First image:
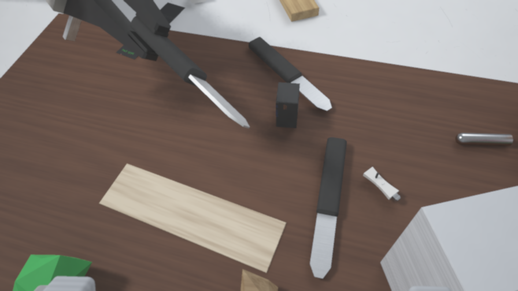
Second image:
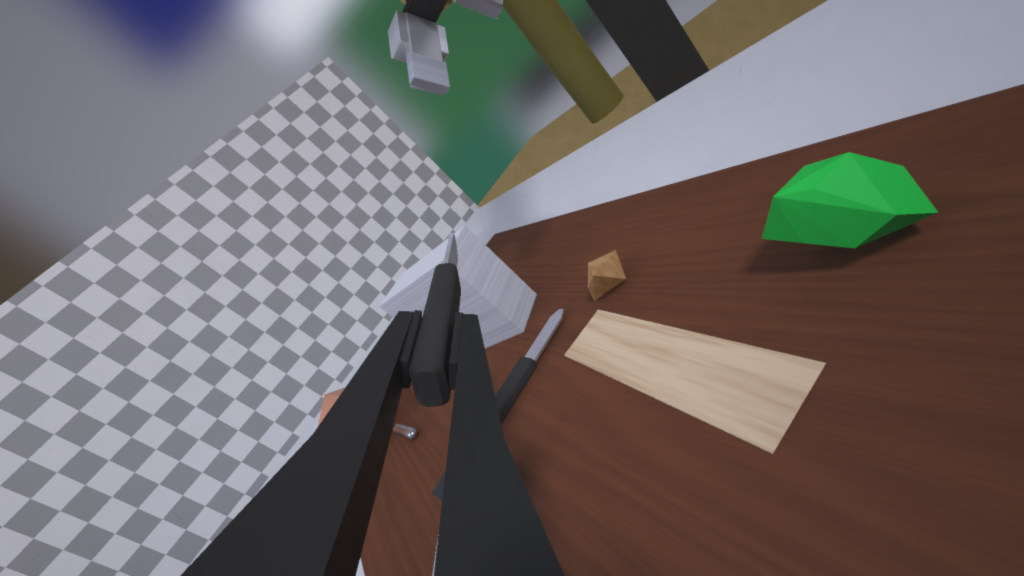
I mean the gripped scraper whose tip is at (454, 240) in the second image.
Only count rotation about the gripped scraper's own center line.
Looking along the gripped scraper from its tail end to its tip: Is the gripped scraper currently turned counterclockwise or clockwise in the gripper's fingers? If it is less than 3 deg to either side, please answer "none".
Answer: counterclockwise
